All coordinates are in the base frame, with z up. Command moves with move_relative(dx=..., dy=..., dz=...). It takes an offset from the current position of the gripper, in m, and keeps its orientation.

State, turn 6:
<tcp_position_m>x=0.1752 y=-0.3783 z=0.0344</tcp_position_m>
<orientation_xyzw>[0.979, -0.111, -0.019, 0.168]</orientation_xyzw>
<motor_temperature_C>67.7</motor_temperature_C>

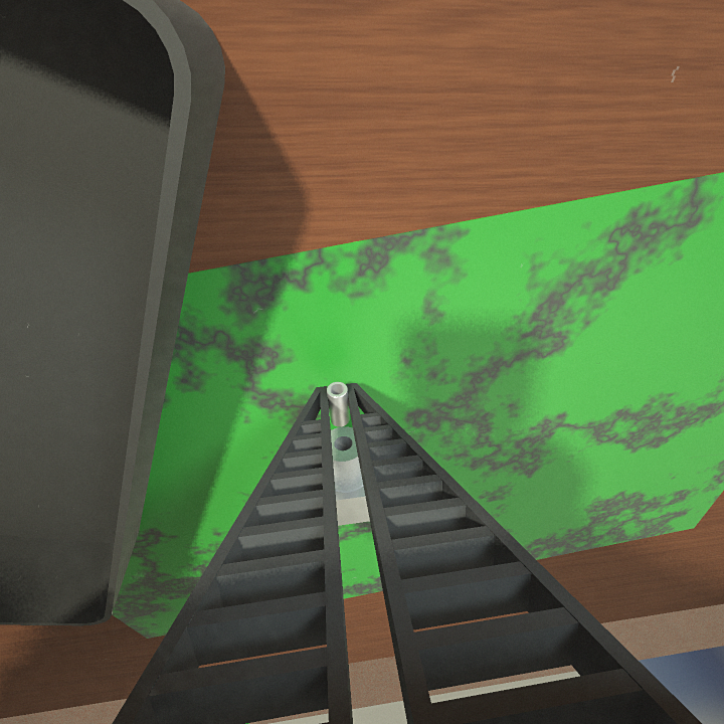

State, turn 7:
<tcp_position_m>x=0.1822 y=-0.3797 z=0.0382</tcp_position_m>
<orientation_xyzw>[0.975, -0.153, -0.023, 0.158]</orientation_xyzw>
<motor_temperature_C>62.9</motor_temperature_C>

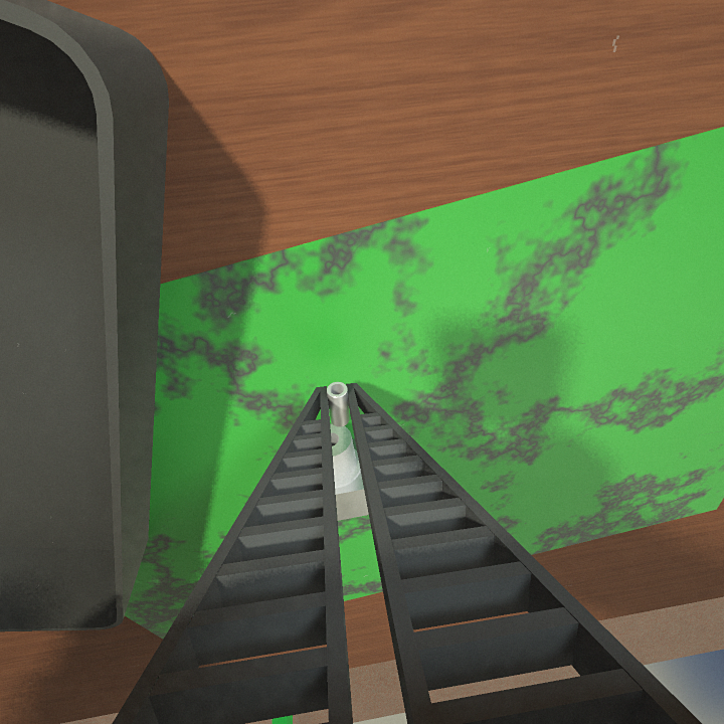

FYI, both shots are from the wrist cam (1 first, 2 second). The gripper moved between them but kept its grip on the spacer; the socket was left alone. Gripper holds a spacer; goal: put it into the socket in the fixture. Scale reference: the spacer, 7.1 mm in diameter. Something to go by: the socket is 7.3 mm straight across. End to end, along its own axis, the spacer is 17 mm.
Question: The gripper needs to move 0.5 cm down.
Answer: move_relative(dx=0.0000, dy=0.0000, dz=-0.0050)
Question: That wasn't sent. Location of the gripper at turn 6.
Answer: x=0.1752 y=-0.3783 z=0.0344
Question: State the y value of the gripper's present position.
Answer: -0.3797
